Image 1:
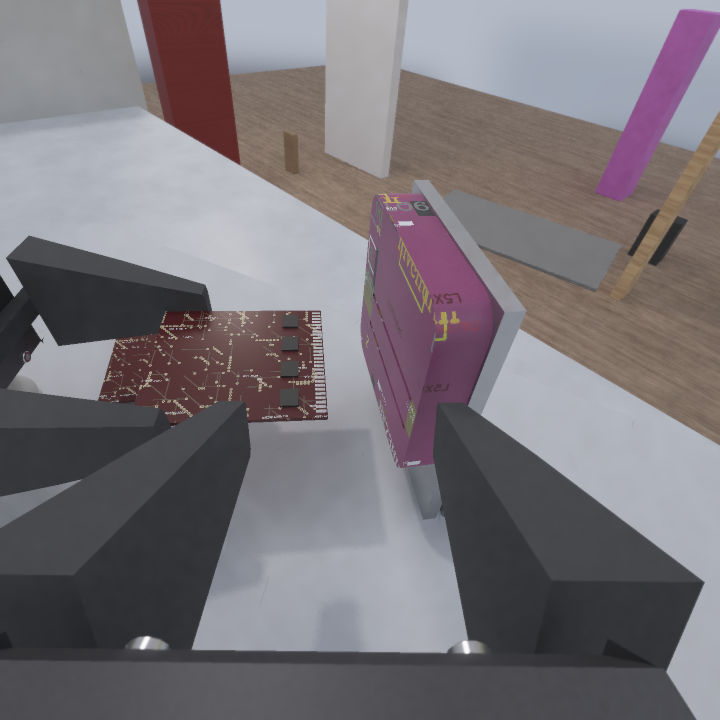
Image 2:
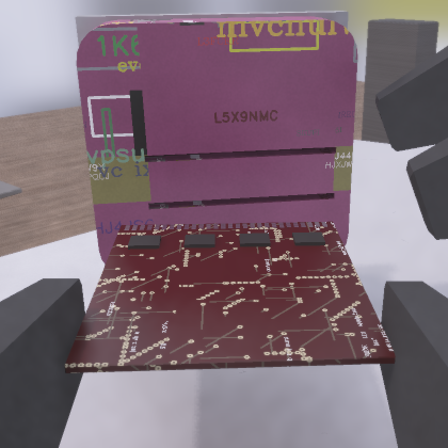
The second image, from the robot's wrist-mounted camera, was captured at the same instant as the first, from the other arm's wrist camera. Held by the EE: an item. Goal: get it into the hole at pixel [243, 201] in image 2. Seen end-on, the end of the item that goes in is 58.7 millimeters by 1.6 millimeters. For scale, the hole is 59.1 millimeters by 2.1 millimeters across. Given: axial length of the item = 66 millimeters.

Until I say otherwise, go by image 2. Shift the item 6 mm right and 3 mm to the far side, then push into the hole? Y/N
No. Tilt the item's rear end 4° right, pivoting on its leading end. Then make that move, and push it straight in.
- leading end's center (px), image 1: (323, 358)
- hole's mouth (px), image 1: (385, 368)
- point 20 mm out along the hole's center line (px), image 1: (335, 373)
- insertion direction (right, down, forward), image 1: [0.98, -0.08, 0.18]
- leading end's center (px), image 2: (228, 225)
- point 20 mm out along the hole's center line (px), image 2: (251, 224)
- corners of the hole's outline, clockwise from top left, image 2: (150, 203), (332, 192), (332, 198), (150, 209)
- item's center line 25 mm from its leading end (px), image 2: (229, 265)
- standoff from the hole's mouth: 24 mm
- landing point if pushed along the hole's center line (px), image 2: (221, 197)
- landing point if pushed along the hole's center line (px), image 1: (381, 353)
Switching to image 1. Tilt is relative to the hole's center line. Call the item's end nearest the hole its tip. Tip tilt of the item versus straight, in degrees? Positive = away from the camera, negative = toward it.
-3°
